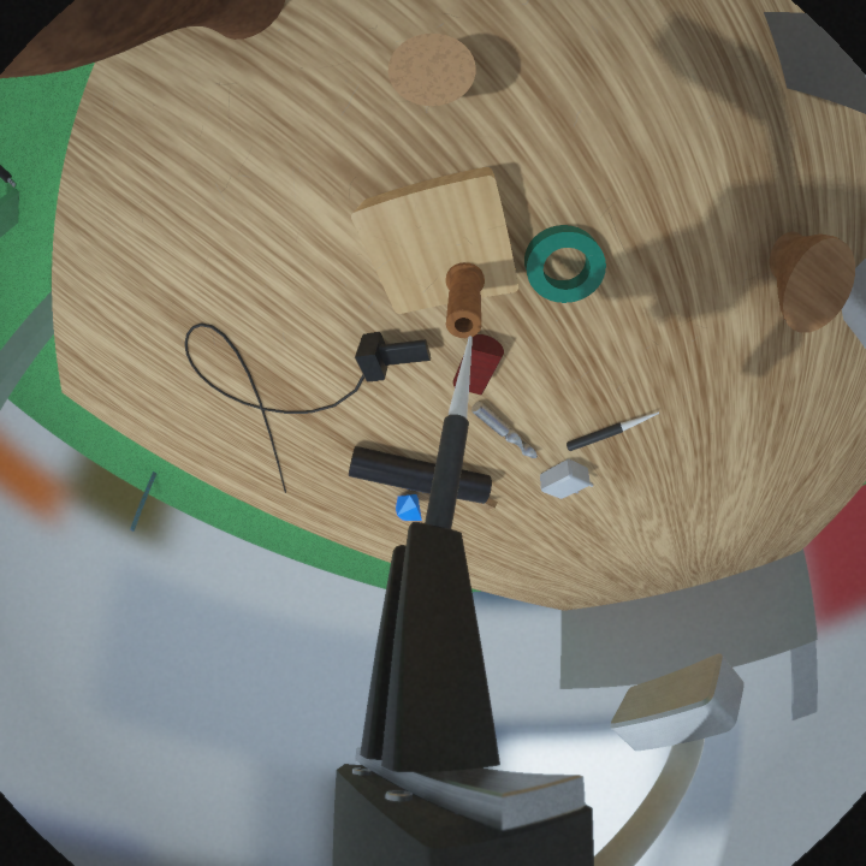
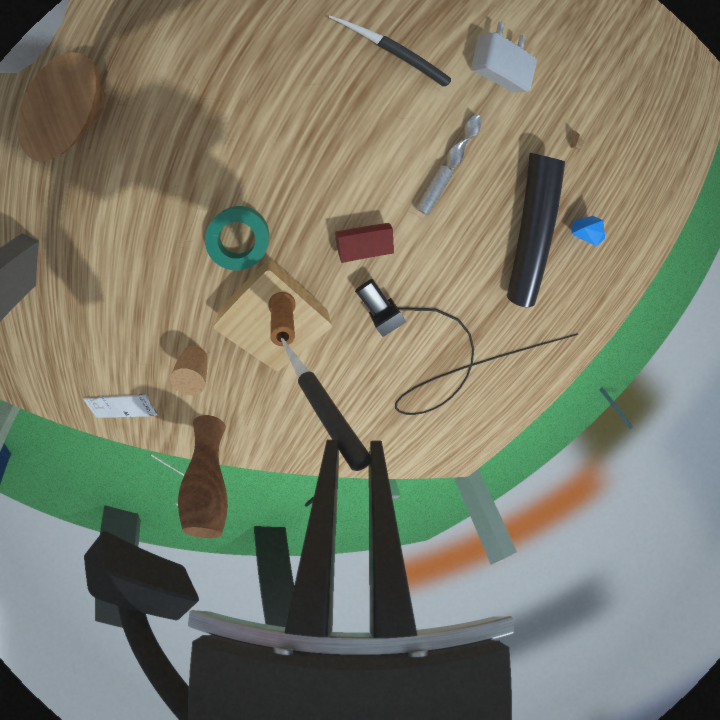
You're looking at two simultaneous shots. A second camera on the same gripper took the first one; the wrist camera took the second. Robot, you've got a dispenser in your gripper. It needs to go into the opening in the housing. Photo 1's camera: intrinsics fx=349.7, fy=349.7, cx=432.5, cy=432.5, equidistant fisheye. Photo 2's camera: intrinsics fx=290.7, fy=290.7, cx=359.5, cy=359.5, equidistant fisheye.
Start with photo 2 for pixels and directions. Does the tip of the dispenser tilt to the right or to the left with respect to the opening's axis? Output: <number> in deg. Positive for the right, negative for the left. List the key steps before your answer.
Tip at [282, 339]
50 mm back along its center line: [321, 402]
If it were straight, that would be at [286, 412]
The difference has a component of 36.0 px to the right
At about 2.41 px/mm, that's 36.0 / 2.41 = 14.9 mm
Its rear end leans asin(14.9 / 50) = 17° that way, so its tip points to the left
Final answer: -17

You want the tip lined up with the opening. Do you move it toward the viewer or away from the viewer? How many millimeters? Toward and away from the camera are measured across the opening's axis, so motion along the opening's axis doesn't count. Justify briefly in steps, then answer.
Photo 2: tip at [282, 339], opening at [282, 336]
Photo 1: tip at [470, 337], opening at [463, 325]
Let g be the gap along the axis, d the offset away from photo 2's camera, and s the offset to the right in photo 2
s ≈ -0.3 mm
In photo 2 it looks 1.1 mm out along the axis: 0.59 g + 0.81 d = 1.1
In photo 1 it looks 4.5 mm out along the axis: 0.6 g - 0.4 d + 0.69 s = 4.5
Solving: g = 5.9 mm, d = -2.9 mm
Final answer: 2.9 mm away

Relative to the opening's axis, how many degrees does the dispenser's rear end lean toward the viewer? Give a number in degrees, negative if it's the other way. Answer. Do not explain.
3
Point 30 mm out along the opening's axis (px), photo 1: [461, 380]
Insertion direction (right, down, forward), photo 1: [0.08, -0.81, 0.57]
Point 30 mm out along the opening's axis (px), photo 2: [284, 374]
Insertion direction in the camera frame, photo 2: [-0.23, -0.65, 0.72]
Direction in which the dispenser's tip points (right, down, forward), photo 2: [-0.51, -0.58, 0.64]
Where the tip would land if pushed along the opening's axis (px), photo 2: [282, 332]
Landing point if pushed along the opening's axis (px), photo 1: [470, 327]
